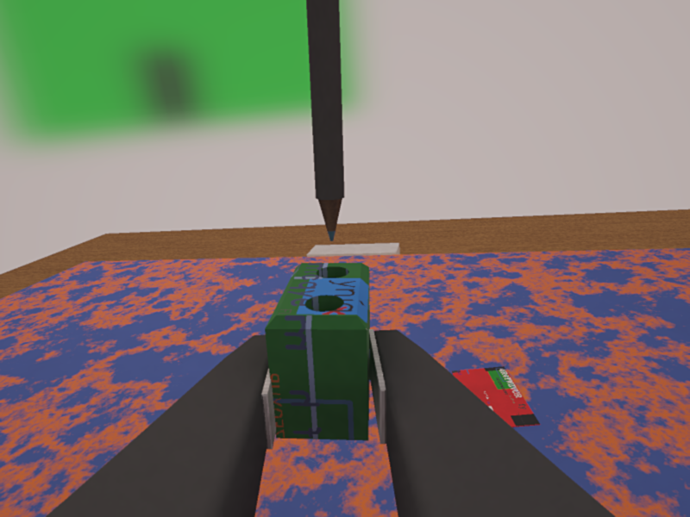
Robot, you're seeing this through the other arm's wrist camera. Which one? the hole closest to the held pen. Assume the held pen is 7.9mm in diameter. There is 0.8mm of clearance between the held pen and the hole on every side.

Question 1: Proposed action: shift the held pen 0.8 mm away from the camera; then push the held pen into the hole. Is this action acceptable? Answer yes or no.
No. Tilt the held pen's rear end 3° toward the camera, pivoting on its leading end. Then make that move, and guide it straight in.

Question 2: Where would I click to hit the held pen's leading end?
(331, 241)

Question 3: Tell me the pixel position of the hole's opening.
(332, 272)

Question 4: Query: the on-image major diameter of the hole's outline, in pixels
33 px

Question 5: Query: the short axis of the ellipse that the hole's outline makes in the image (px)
12 px

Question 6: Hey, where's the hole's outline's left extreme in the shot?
(316, 272)

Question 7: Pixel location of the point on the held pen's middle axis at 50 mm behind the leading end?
(324, 43)

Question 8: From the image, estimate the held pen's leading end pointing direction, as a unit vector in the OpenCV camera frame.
[0.03, 0.96, 0.29]

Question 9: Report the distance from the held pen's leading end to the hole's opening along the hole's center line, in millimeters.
9.6 mm

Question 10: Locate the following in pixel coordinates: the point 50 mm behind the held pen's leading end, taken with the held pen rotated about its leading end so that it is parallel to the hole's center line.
(323, 41)

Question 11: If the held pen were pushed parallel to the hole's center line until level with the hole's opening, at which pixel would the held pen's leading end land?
(333, 273)
